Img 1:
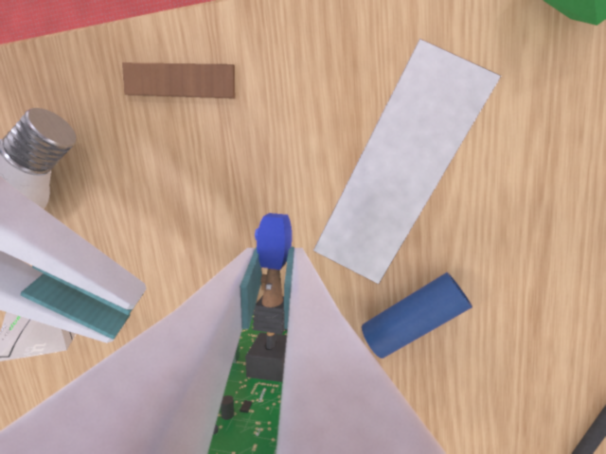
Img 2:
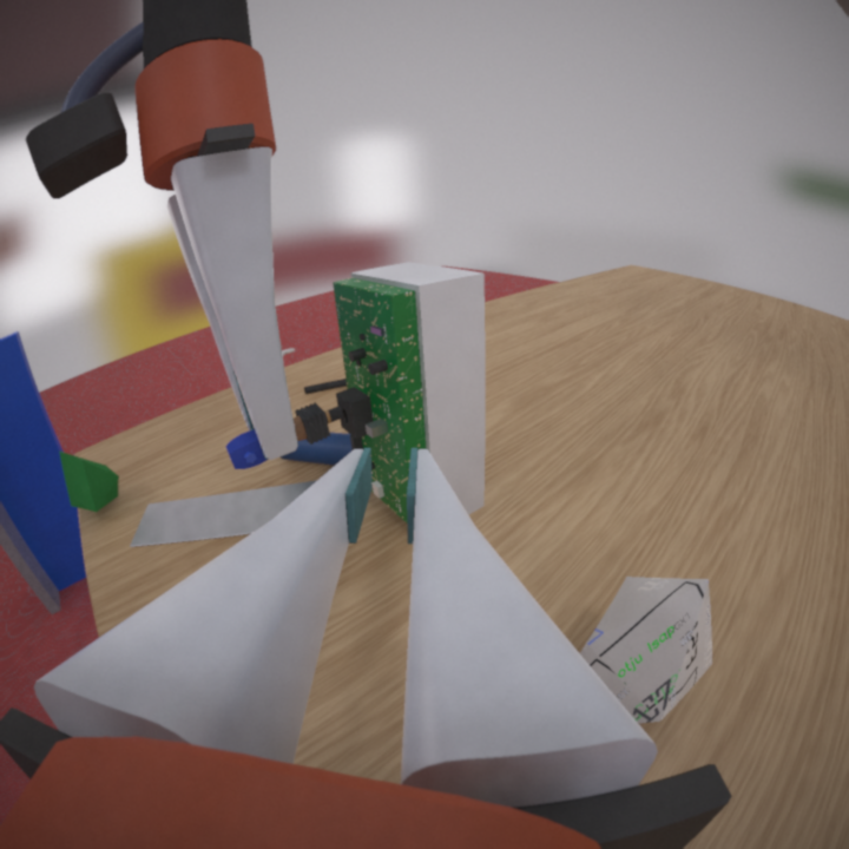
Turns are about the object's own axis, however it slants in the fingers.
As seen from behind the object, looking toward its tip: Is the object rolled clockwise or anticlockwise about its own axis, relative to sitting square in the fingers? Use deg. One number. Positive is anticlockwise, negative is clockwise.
-12

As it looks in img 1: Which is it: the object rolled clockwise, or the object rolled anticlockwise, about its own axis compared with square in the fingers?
Clockwise
